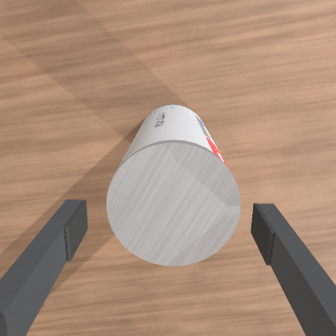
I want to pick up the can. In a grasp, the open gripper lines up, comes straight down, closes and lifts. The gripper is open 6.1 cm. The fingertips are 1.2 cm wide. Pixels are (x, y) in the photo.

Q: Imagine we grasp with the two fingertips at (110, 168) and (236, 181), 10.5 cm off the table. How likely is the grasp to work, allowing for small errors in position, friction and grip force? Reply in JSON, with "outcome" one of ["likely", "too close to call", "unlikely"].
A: {"outcome": "likely"}
